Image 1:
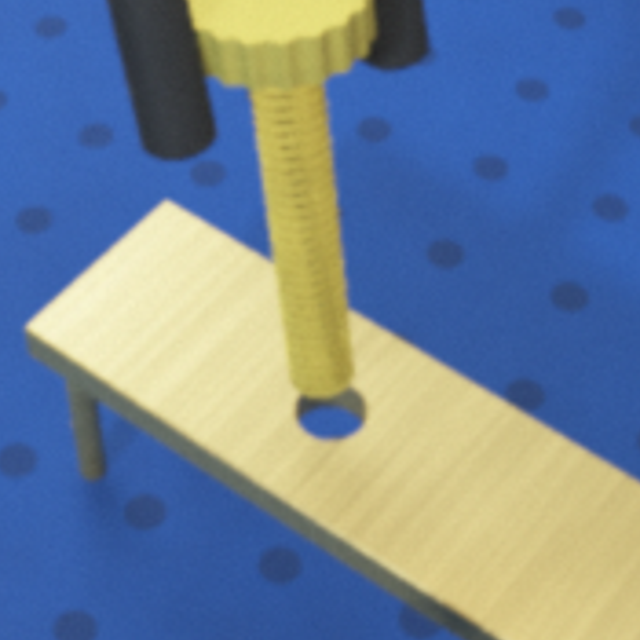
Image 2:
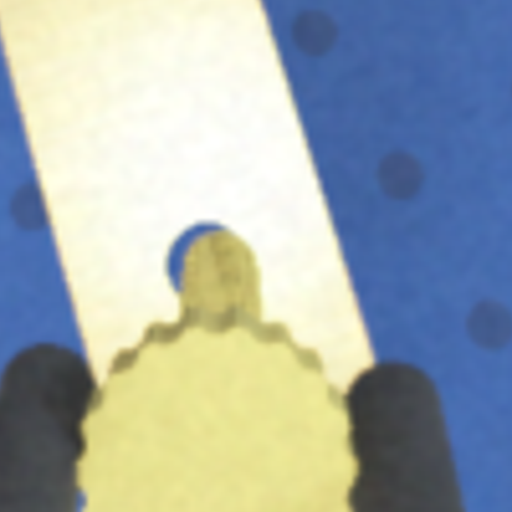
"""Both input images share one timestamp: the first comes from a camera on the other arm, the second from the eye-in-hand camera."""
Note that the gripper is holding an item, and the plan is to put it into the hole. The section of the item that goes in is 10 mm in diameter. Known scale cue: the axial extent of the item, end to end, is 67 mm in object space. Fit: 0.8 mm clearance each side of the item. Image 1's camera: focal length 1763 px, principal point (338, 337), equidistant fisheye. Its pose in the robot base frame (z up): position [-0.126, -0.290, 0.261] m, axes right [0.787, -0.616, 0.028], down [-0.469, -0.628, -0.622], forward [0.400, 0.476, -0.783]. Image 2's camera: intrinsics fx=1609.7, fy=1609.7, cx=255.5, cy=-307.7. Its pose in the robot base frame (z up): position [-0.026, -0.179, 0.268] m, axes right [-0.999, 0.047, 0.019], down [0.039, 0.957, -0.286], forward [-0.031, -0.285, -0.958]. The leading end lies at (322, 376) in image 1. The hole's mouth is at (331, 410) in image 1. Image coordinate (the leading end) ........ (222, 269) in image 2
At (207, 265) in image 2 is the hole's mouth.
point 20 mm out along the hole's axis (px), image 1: (334, 329)
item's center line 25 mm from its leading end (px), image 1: (306, 247)
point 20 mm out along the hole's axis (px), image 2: (205, 274)
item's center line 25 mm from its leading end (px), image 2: (220, 327)
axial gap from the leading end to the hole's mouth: 10.2 mm
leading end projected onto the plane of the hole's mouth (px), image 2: (222, 264)
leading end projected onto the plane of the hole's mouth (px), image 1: (320, 416)

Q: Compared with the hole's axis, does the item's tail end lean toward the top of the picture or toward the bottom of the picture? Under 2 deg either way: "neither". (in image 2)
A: down

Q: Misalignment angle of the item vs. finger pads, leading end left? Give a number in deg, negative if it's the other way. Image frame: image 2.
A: 1

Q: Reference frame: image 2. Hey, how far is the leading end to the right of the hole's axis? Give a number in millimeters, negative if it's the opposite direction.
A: 2.0

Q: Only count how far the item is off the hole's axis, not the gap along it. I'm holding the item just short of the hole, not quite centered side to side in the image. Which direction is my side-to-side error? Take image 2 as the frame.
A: Rightward.

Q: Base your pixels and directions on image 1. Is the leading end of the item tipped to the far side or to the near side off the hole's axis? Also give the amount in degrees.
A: 9 deg to the near side

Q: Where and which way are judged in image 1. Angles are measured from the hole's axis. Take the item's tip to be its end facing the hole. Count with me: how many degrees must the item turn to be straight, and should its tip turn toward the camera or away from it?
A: 9 degrees, away from the camera.
